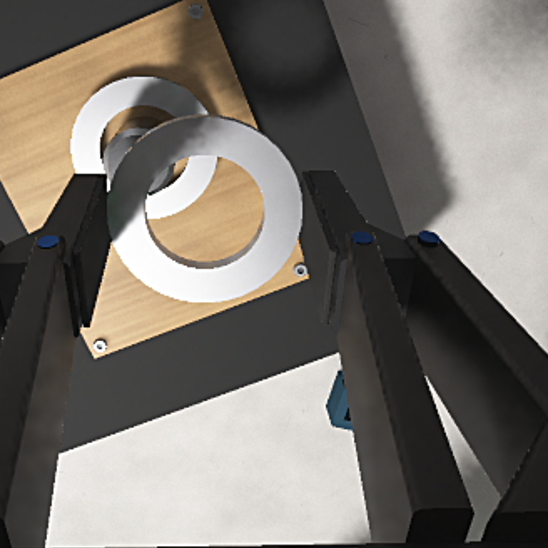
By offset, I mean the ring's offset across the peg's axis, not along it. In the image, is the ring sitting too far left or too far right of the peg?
Right
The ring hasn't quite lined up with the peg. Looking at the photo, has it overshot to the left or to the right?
It has overshot to the right.
